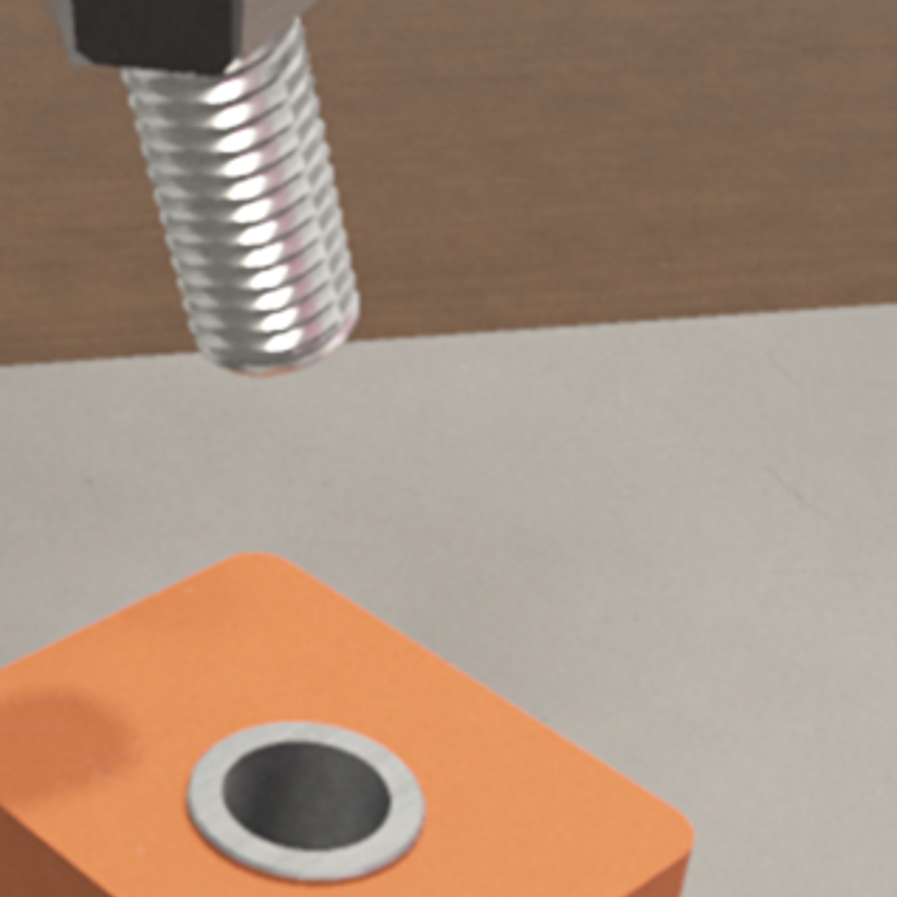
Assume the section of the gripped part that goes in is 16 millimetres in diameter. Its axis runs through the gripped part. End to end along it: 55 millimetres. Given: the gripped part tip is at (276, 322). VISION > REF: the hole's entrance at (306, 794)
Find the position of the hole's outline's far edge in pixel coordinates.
(310, 741)
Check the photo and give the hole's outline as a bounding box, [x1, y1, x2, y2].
[221, 740, 391, 851]
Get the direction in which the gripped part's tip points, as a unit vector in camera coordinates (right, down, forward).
[0.22, 0.66, 0.72]
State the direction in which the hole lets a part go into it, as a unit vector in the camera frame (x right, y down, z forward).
[-0.04, 0.82, 0.58]
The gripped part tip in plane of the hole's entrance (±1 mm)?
No
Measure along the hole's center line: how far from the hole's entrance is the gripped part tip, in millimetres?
43 mm
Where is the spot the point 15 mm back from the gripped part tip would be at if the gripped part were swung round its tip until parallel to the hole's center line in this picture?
(289, 176)
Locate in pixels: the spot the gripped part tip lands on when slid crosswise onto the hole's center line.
(347, 421)
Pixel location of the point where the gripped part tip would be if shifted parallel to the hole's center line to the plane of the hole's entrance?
(245, 684)
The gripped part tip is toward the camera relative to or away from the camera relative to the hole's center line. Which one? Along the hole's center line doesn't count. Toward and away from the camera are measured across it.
Away
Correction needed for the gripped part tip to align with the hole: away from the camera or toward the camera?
Toward
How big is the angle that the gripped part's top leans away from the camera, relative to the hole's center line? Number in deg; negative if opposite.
-14
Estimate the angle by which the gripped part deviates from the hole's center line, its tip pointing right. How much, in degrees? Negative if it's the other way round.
13
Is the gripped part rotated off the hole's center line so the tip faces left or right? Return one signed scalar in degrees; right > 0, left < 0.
13
